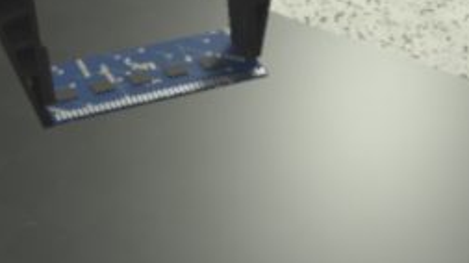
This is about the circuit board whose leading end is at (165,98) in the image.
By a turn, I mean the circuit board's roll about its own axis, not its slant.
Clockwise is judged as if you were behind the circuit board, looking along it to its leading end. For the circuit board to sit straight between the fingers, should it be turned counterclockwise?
no

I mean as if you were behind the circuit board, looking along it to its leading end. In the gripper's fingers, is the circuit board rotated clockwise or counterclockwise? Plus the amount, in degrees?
counterclockwise, 7 deg

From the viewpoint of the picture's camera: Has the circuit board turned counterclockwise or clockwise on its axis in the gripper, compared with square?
clockwise

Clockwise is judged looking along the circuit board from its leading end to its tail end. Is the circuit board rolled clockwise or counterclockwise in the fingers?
clockwise
